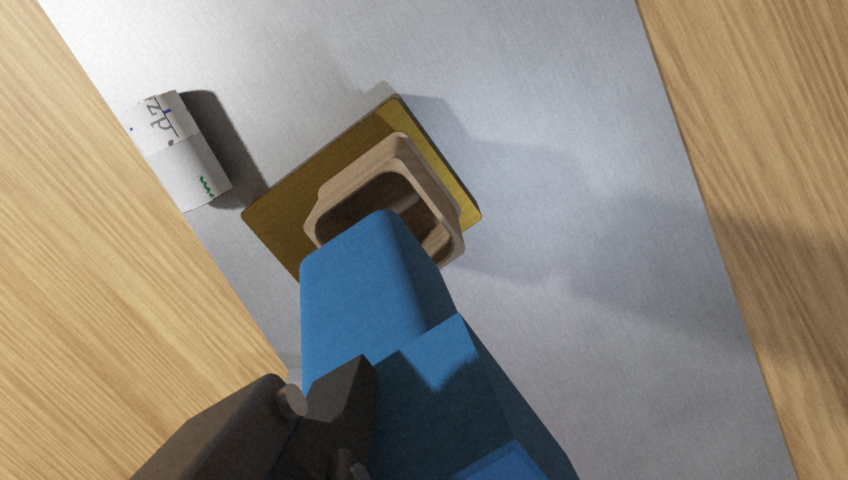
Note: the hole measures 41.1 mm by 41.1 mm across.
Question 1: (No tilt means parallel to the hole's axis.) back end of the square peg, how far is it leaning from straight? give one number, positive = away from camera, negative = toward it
+6.4°
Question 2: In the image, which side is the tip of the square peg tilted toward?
Left
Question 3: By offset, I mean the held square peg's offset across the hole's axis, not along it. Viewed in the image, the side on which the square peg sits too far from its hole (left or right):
Left
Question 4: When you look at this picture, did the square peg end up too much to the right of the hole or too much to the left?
left
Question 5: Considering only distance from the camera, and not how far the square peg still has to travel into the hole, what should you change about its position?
Move it closer to the camera
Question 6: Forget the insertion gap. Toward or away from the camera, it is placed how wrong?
Too far away from the camera
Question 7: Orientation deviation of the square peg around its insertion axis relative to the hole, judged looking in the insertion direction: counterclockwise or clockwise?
clockwise
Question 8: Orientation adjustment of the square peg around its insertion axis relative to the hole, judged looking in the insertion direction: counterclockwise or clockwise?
counterclockwise
